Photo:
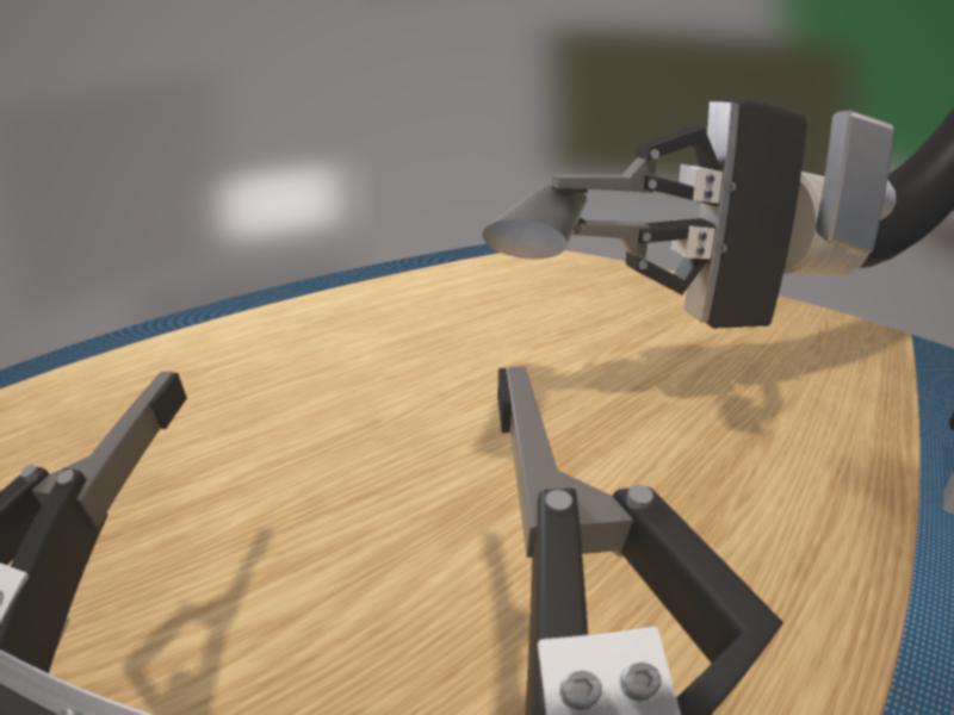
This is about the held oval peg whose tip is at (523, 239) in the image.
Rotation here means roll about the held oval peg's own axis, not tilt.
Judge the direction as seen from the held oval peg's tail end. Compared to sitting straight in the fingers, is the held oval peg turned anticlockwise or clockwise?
Anticlockwise
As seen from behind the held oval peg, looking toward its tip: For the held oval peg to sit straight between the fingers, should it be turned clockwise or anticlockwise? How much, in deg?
Clockwise, 2 deg
